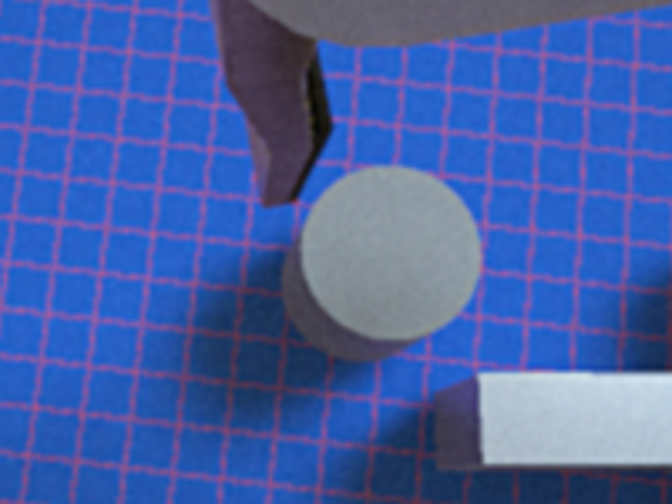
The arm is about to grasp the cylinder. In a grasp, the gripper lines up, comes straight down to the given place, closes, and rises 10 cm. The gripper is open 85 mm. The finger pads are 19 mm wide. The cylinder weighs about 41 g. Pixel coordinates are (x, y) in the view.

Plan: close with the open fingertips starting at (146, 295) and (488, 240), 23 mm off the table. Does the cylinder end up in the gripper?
Yes
